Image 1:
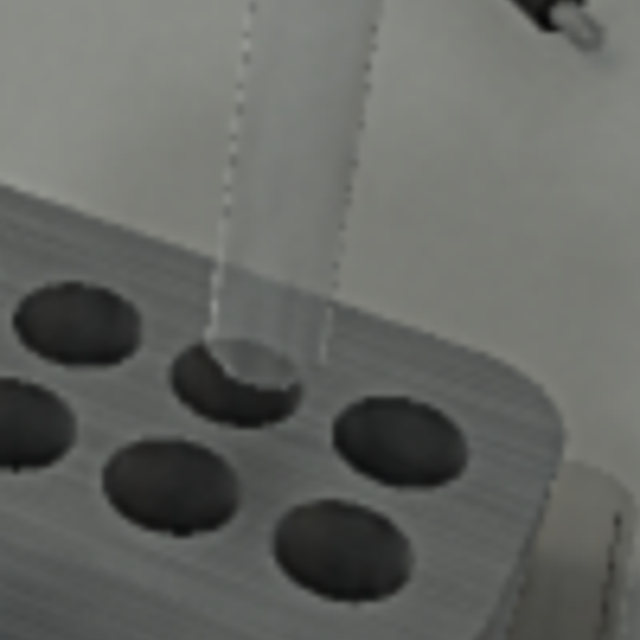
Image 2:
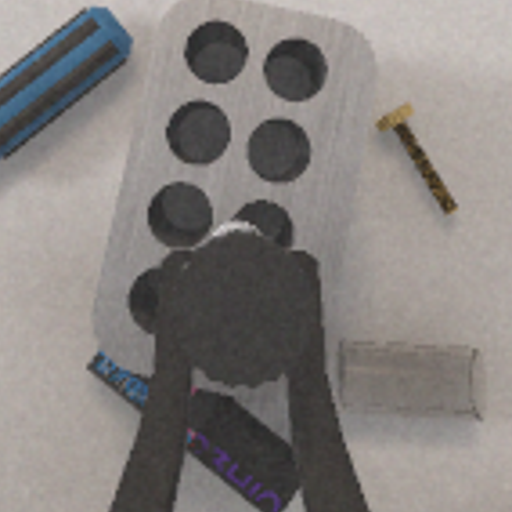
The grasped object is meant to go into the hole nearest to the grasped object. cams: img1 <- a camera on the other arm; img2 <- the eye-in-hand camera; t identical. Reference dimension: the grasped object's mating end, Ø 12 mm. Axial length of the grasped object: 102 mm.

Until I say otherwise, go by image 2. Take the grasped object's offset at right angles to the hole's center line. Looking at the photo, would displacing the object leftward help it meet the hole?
No
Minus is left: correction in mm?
5.5 mm
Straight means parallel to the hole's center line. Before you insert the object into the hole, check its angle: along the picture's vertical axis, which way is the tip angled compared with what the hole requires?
Down
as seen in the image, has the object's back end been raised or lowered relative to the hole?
it's been raised.
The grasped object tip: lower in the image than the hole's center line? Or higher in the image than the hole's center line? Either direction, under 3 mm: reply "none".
none
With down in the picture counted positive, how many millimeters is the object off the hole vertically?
2.4 mm
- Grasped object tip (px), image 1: (265, 352)
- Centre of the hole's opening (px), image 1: (236, 382)
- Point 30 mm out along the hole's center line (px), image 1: (282, 156)
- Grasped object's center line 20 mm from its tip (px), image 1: (287, 196)
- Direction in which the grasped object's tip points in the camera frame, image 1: [-0.03, 0.76, 0.65]
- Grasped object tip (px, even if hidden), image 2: (236, 249)
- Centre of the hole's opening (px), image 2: (261, 234)
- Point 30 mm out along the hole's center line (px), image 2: (266, 249)
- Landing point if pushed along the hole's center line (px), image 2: (236, 245)
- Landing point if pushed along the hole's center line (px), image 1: (251, 420)
